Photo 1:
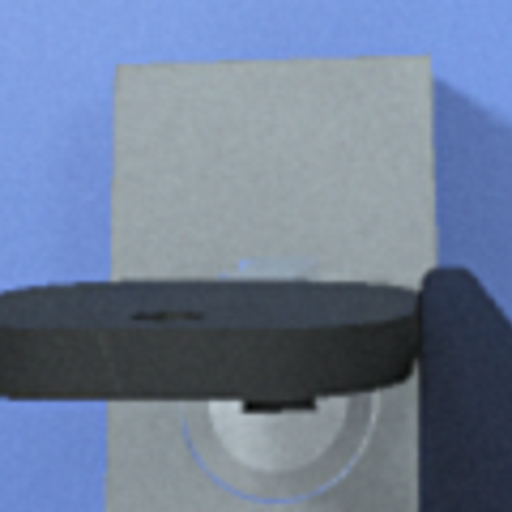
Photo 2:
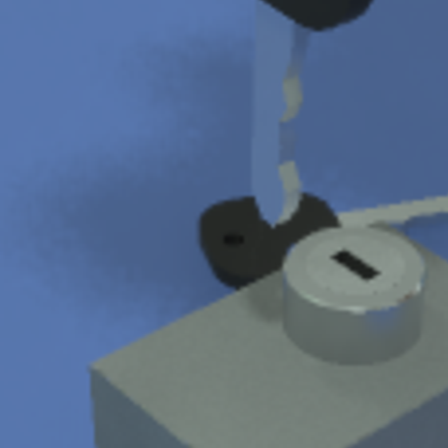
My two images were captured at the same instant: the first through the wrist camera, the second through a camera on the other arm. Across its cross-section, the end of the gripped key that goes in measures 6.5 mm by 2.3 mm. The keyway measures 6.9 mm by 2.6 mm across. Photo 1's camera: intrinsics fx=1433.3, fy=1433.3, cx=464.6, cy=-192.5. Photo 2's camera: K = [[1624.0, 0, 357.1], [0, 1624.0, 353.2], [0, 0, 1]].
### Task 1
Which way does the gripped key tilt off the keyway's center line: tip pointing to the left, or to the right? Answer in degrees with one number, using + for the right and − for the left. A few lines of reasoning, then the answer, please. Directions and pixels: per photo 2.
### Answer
Tip at [275, 218]
20 mm back along its center line: [281, 70]
If it were straight, that would be at [277, 67]
The difference has a component of 4.2 px to the right
At about 9.15 px/mm, that's 4.2 / 9.15 = 0.5 mm
Its rear end leans asin(0.5 / 20) = 1° that way, so its tip points to the left
=> -1
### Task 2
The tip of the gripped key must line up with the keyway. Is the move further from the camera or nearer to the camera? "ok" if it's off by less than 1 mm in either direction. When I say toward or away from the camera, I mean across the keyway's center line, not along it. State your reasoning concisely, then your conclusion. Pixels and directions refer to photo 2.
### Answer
Tip at [275, 218], keyway at [355, 265]
Gap along the axis ≈ 11.4 mm
Pushed straight in, it lands at [274, 296]
Its miss has a component of 33.6 px nearer to the camera
Scale that way ≈ 4.82 px/mm
Offset = 33.6 / 4.82 = 7.0 mm
=> further
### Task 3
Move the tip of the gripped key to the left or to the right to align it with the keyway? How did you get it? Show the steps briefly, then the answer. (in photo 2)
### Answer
Tip at [275, 218], keyway at [355, 265]
Gap along the axis ≈ 11.4 mm
Pushed straight in, it lands at [274, 296]
Its miss has a component of 79.8 px to the left
Scale that way ≈ 8.1 px/mm
Offset = 79.8 / 8.1 = 9.9 mm
=> right
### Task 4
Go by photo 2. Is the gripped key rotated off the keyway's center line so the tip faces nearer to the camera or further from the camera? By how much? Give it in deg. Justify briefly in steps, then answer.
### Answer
Tip at [275, 218]
20 mm back along its center line: [281, 70]
If it were straight, that would be at [277, 67]
The difference has a component of 2.7 px nearer to the camera
At about 4.52 px/mm, that's 2.7 / 4.52 = 0.6 mm
Its rear end leans asin(0.6 / 20) = 2° that way, so its tip points further from the camera
=> further, 2°
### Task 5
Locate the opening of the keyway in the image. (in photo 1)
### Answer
[278, 397]
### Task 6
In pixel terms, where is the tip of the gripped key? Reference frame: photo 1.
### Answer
[284, 269]
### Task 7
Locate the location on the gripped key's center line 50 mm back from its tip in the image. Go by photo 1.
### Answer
[161, 354]
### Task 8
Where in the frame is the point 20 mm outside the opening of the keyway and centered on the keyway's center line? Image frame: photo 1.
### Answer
[255, 442]
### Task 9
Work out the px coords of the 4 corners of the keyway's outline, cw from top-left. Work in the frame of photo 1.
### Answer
[240, 383], [316, 380], [316, 411], [240, 414]
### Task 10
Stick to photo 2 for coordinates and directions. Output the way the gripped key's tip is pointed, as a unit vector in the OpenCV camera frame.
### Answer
[-0.06, 0.76, 0.65]
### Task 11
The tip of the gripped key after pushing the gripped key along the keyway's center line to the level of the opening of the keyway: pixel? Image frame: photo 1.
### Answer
[295, 258]
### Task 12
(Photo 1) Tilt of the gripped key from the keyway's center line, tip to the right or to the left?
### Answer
right
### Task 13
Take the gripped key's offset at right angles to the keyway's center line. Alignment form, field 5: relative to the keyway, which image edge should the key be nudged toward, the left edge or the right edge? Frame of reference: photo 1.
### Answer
Left edge
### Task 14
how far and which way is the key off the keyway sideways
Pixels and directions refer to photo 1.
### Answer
1.1 mm right
